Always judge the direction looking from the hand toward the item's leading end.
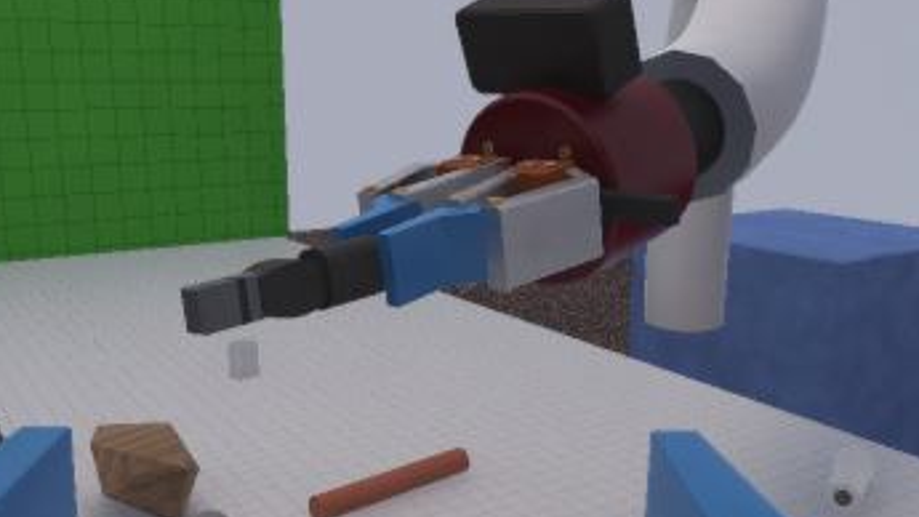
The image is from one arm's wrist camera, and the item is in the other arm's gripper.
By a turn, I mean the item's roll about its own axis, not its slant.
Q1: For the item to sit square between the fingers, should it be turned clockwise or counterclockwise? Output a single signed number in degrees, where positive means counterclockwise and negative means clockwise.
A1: 6
